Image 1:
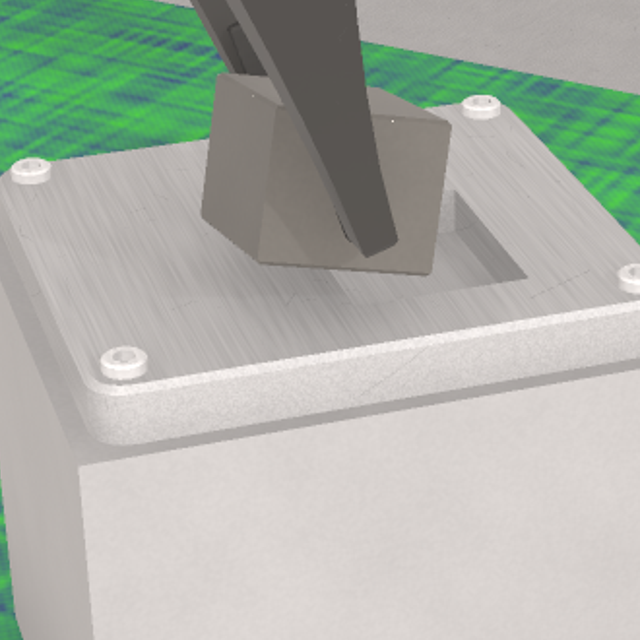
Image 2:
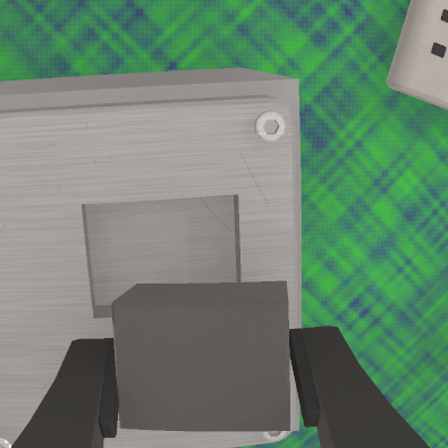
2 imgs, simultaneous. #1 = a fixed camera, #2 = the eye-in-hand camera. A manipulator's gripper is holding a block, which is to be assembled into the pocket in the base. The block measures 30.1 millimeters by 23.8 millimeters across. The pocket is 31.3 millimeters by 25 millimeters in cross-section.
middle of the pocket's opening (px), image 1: [406, 245]
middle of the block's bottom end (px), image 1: [312, 247]
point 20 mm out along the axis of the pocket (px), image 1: [404, 113]
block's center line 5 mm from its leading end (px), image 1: [316, 211]
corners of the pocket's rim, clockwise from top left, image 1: [290, 213], [454, 189], [529, 278], [354, 306]
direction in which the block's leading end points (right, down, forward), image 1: [-0.13, 0.97, 0.22]
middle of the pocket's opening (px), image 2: [164, 258]
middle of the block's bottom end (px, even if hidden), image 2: [213, 339]
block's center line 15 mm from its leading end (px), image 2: [204, 360]
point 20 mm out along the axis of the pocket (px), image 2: [168, 298]
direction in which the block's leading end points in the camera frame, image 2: [0.11, 0.10, 0.99]
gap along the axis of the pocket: 6.2 mm
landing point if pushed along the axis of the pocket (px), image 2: [209, 325]
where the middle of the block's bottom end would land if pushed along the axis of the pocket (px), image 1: [313, 288]

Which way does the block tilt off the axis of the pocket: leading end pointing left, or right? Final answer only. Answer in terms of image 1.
left

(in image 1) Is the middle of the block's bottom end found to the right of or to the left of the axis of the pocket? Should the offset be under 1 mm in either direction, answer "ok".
left

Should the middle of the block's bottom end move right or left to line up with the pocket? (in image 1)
right

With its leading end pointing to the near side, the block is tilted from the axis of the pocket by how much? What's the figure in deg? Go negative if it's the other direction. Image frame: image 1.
+16

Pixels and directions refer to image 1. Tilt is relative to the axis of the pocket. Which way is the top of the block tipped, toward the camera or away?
away

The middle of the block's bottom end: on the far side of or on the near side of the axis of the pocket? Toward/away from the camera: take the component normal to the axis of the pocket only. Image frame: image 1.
near side

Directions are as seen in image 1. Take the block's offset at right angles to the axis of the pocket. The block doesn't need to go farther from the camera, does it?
Yes, it does.
